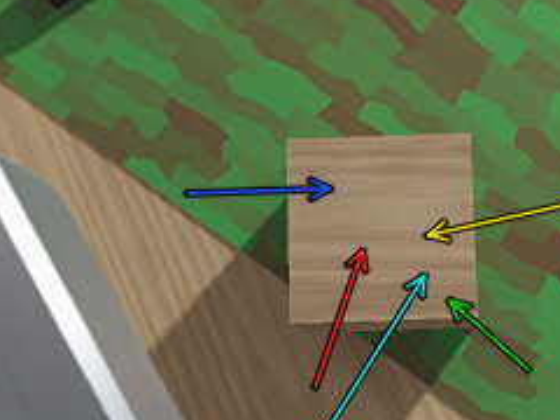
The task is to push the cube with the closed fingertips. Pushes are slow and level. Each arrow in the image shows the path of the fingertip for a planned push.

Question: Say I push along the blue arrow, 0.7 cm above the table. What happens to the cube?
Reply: It slides, and turns clockwise by about 15° (seen from above).
